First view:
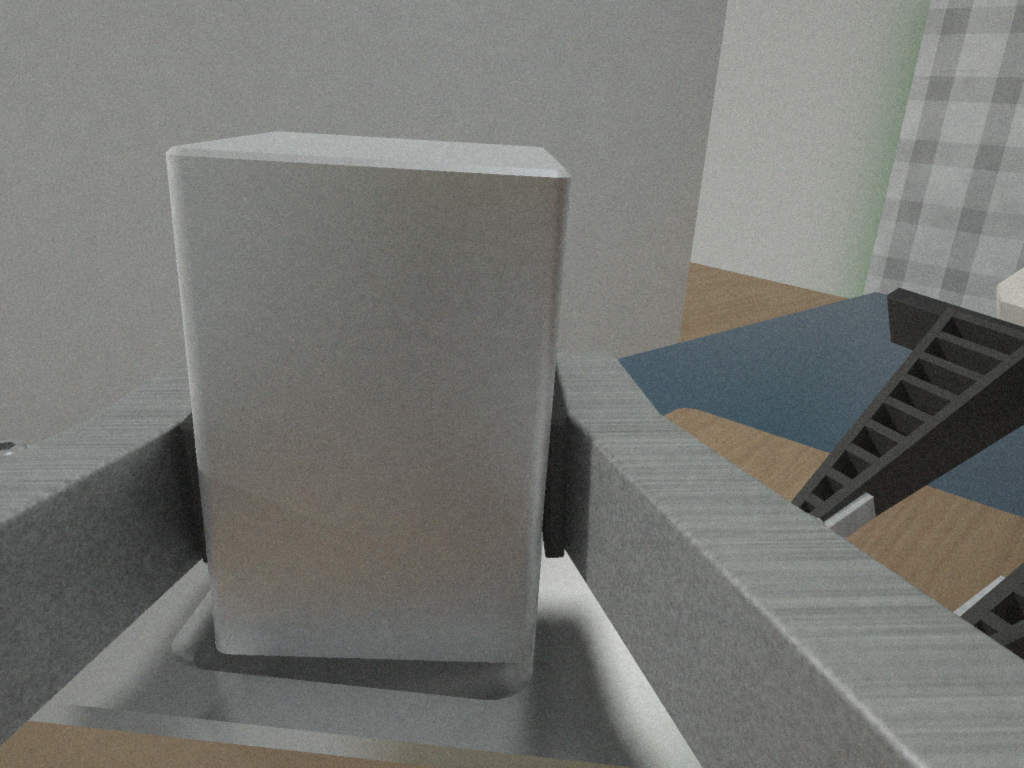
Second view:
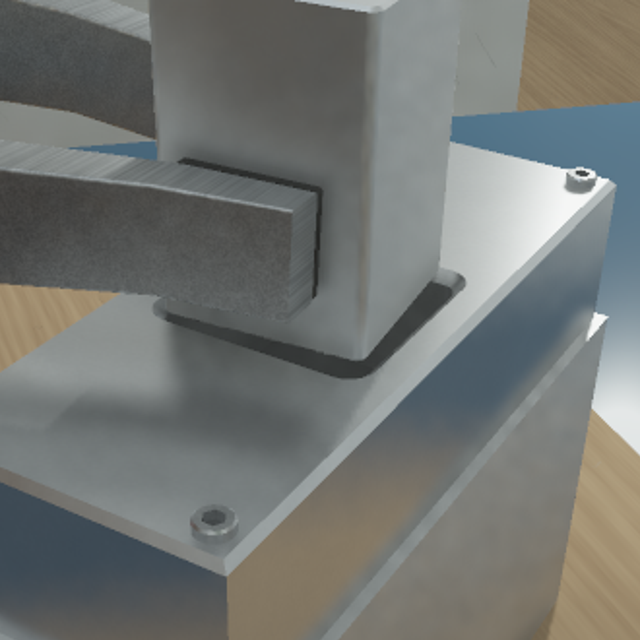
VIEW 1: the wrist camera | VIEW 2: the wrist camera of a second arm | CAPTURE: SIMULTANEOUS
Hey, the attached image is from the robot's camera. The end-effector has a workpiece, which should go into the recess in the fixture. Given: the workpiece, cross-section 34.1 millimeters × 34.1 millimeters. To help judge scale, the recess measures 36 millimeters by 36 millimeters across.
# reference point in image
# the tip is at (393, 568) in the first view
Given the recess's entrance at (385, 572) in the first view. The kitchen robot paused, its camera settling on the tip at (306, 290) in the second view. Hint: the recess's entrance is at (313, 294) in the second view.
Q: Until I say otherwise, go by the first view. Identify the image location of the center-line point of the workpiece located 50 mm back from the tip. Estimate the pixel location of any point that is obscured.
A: (394, 165)

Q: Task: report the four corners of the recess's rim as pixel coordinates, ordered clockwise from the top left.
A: (298, 492), (531, 514), (512, 688), (181, 653)

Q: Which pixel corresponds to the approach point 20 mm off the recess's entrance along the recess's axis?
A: (385, 431)

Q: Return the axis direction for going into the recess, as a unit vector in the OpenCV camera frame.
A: [-0.06, 0.93, 0.35]

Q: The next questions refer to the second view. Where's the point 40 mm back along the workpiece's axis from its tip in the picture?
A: (310, 43)

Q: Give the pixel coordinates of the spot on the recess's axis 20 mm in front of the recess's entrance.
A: (315, 179)

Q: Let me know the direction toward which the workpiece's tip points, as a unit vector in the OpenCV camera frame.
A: [-0.03, 0.81, 0.59]

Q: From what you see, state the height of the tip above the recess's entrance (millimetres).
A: 1.0 mm

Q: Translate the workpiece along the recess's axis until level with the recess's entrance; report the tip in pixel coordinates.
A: (306, 296)

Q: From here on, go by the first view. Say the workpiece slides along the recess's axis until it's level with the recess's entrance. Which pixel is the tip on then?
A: (393, 575)

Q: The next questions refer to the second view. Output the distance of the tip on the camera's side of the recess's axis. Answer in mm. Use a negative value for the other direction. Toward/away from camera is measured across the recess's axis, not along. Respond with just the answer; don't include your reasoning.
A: 0.7

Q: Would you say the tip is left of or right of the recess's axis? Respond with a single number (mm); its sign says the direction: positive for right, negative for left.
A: -1.0

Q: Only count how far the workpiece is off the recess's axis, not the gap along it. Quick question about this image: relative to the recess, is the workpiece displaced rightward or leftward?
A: It's displaced leftward.

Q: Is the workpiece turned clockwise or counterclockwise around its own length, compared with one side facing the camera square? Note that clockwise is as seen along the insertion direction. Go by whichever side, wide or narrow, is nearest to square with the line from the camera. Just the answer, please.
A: clockwise

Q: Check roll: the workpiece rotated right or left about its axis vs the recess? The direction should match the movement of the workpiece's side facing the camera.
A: right

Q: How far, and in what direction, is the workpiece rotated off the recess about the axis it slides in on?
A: 6 degrees counterclockwise
